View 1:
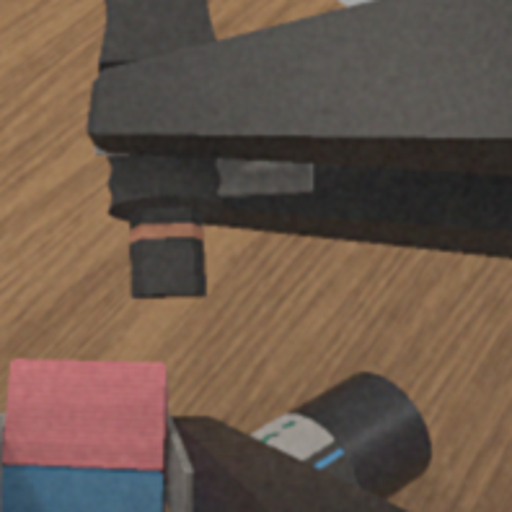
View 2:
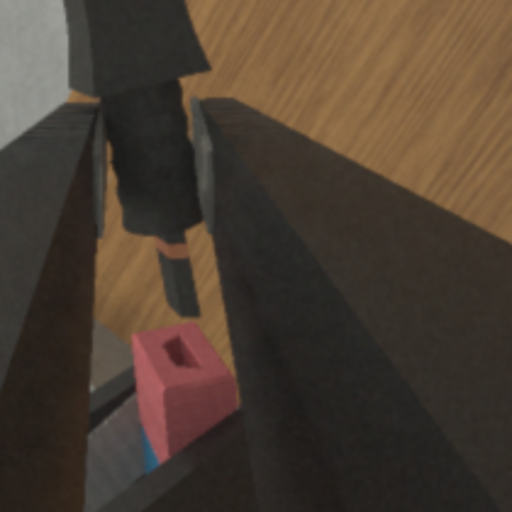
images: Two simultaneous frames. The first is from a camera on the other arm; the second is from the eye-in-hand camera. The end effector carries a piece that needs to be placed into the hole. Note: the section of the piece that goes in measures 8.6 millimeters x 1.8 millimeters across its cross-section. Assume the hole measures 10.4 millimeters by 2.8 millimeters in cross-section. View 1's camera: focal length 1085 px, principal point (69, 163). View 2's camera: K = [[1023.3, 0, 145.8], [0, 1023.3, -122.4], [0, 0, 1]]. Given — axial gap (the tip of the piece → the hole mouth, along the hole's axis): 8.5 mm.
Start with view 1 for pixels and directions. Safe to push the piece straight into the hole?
Not yet. Swing the piece's back end 4° right and 4° farther from the camera, pivoting on its tip. Roll it 3° clockwise, as seen from its back end. Shift the piece 8.3 mm left and 1.8 mm farther from the camera. Then slide it straight in.
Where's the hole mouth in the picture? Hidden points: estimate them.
(91, 371)
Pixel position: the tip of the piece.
(169, 295)
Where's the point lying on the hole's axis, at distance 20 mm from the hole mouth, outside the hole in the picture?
(101, 205)
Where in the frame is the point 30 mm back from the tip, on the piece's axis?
(158, 56)
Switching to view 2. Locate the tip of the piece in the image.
(182, 309)
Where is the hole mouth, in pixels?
(180, 352)
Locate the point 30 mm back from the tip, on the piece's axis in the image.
(130, 45)
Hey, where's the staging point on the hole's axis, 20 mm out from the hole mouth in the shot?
(163, 186)
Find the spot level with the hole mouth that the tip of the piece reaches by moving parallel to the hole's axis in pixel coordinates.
(189, 384)
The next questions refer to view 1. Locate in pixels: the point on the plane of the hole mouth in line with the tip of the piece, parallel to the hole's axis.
(167, 370)
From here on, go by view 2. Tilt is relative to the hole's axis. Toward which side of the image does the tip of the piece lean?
Right
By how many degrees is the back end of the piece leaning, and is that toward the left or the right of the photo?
5°, toward the left.
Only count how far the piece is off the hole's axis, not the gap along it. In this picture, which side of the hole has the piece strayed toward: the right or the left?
It has strayed toward the right.
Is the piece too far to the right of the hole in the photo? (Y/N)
Y
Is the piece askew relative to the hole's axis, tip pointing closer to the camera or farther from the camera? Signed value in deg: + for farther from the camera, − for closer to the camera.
-3
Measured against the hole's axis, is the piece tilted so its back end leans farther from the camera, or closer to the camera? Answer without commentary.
Farther
